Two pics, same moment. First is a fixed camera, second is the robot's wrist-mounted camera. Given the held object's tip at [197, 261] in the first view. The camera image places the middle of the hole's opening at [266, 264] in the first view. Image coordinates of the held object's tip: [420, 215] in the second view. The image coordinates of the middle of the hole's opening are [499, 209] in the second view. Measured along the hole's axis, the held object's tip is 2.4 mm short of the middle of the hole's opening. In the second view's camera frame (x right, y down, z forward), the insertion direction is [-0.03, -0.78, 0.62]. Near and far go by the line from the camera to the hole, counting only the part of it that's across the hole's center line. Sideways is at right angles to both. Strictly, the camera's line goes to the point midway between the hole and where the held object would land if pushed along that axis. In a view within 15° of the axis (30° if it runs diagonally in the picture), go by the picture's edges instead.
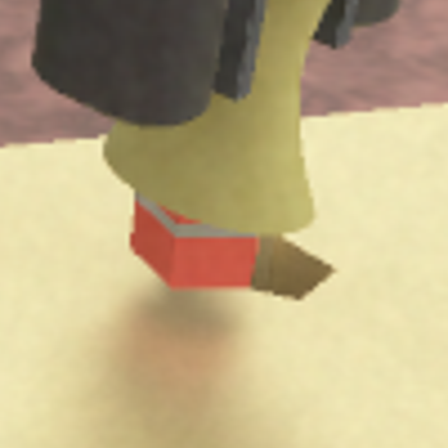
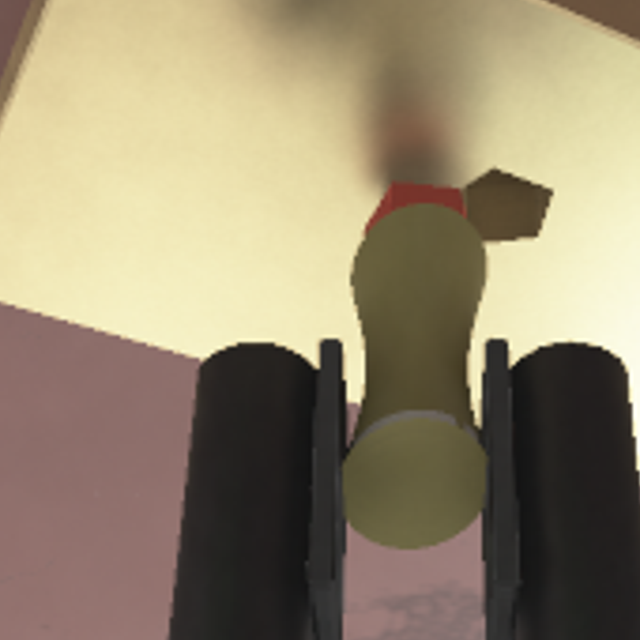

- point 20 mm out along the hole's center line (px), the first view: [300, 59]
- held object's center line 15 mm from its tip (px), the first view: [216, 108]
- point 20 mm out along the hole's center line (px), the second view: [510, 370]
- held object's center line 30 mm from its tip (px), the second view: [414, 473]
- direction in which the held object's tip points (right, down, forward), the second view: [0.00, -0.77, 0.64]
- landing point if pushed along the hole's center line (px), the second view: [420, 198]
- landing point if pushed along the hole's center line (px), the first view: [193, 286]
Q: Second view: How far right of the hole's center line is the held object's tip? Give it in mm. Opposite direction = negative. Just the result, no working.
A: -7.8
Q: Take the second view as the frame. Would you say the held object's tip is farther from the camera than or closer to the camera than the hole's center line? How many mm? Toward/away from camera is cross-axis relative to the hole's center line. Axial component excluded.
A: closer, 2.2 mm
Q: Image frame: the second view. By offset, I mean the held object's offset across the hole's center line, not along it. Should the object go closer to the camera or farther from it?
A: Farther
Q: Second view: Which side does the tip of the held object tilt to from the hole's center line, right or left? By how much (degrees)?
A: right, 2°
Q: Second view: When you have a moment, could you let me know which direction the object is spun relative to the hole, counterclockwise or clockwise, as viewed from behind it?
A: Counterclockwise
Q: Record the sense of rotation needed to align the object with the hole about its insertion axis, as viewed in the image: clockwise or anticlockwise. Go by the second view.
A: clockwise
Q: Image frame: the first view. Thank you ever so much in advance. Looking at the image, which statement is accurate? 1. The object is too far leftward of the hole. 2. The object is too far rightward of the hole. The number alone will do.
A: 1
